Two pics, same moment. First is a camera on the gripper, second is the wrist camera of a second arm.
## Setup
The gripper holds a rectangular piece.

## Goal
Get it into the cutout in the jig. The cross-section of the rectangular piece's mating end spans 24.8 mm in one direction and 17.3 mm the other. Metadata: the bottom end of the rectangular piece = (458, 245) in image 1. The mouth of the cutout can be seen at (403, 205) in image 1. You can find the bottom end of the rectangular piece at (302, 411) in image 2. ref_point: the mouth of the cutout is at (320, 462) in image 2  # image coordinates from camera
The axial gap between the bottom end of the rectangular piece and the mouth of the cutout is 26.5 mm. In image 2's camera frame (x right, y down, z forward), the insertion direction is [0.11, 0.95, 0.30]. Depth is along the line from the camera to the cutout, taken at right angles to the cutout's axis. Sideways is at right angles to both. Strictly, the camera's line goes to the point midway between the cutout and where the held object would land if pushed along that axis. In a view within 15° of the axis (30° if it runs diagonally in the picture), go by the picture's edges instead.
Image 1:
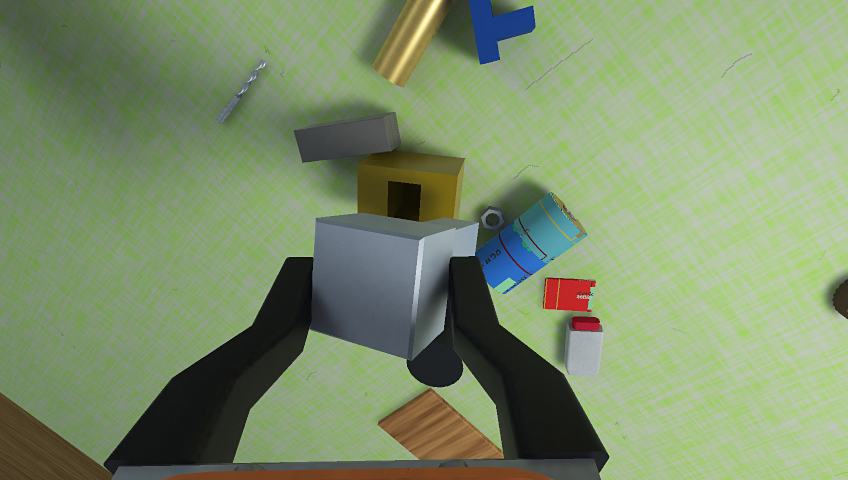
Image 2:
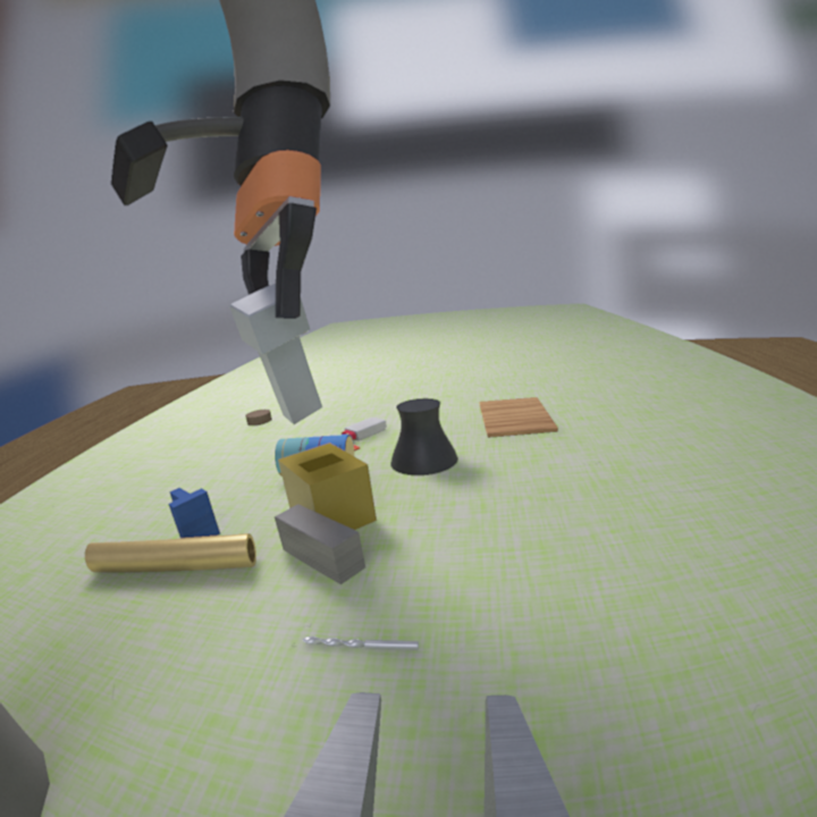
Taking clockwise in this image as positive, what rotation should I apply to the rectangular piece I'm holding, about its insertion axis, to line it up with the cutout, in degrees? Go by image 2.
+2°
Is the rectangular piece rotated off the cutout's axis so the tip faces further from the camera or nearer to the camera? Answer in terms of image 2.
further
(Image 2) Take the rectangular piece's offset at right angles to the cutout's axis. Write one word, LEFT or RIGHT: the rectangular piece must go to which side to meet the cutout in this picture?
RIGHT
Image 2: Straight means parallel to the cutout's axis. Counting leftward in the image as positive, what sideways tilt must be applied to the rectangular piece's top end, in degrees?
-9°
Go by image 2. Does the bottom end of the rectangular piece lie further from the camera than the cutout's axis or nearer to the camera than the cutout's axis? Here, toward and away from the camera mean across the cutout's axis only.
further
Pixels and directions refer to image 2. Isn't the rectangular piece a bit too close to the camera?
No
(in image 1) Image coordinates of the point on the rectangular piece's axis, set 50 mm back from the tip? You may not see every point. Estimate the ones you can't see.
(417, 263)
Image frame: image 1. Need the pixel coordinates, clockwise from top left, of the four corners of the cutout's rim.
(388, 180), (421, 184), (418, 228), (386, 224)
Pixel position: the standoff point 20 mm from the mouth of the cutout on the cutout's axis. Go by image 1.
(394, 218)
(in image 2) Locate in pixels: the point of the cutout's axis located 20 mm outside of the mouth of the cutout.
(315, 434)
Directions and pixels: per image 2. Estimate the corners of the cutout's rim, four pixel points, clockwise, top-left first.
(297, 464), (331, 452), (344, 460), (308, 472)
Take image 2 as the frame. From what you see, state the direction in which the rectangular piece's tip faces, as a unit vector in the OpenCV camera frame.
[0.16, 0.79, 0.60]
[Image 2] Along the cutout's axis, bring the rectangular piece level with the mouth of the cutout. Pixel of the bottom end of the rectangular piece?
(309, 446)
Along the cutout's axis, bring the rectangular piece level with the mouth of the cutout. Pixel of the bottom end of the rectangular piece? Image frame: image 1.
(463, 224)
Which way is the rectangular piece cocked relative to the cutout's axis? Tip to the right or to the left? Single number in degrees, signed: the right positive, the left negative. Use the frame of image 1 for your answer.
18
